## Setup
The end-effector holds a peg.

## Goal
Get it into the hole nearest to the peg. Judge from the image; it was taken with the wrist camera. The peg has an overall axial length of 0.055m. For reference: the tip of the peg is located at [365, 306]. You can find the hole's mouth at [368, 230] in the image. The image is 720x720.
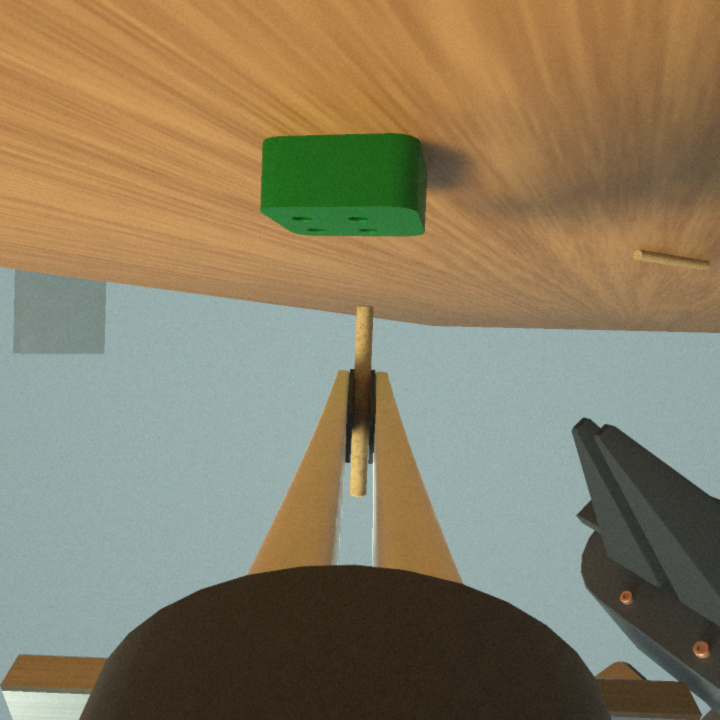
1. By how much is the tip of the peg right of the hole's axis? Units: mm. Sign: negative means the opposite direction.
0

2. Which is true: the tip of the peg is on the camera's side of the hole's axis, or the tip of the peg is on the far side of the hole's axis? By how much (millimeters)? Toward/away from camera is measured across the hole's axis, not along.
Far side, 1 mm

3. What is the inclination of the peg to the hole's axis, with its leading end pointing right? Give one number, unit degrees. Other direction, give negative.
0
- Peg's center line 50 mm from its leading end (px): [358, 477]
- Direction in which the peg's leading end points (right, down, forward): [0.04, -1.00, -0.03]
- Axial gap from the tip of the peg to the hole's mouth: 22 mm
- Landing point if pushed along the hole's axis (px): [368, 231]
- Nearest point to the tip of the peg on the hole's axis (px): [365, 306]
